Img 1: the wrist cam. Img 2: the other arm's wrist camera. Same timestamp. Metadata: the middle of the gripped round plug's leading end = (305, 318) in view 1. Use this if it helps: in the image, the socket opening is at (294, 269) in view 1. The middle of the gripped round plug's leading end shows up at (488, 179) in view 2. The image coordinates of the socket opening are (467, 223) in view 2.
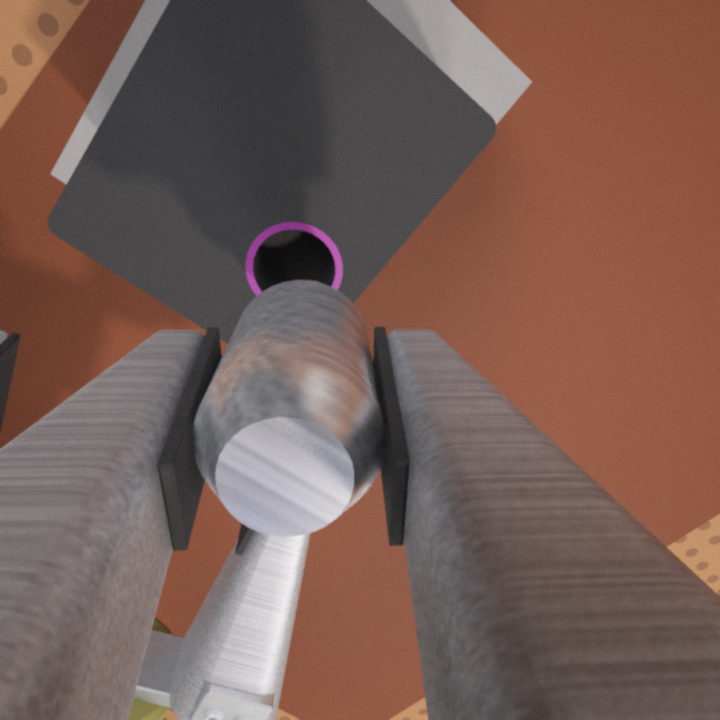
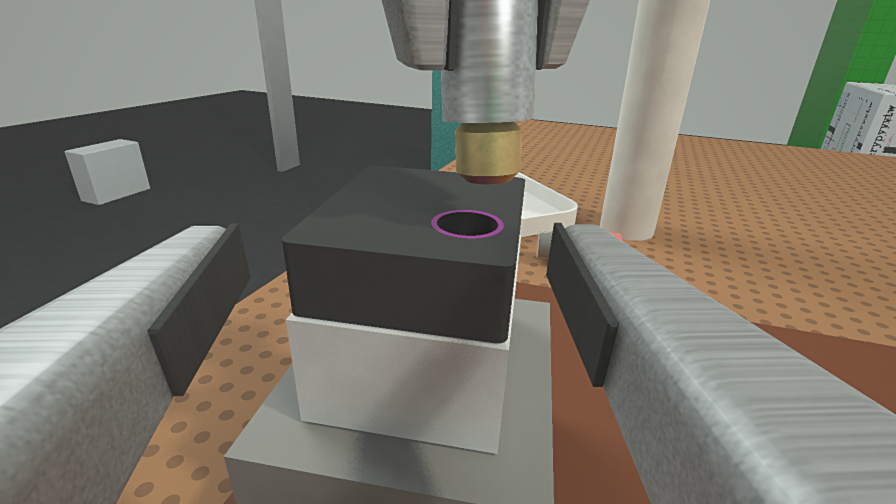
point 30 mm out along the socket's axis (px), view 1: (284, 340)
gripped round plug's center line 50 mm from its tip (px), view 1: (287, 463)
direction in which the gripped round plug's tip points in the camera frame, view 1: [-0.05, -0.37, 0.93]
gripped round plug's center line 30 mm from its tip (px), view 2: (487, 43)
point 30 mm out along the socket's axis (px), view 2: (473, 102)
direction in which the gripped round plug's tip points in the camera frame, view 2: [0.03, 0.94, 0.33]
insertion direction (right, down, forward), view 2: [-0.03, 0.90, 0.45]
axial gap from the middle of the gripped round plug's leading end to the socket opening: 13 mm
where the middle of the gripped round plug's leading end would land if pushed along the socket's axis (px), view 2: (485, 228)
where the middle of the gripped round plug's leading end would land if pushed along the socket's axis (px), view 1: (308, 291)
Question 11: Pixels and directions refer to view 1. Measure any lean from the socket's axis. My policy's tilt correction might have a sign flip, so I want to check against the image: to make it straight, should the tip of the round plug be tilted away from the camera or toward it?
The tip should be tilted toward the camera.
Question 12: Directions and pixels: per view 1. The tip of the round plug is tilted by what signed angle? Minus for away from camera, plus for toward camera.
-8°
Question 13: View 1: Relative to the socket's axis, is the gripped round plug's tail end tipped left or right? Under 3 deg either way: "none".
none
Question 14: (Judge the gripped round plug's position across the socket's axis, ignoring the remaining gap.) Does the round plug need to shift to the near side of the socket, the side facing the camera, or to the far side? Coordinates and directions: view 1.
near
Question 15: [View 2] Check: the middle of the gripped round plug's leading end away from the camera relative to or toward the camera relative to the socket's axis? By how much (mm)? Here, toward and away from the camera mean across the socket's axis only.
toward, 3 mm
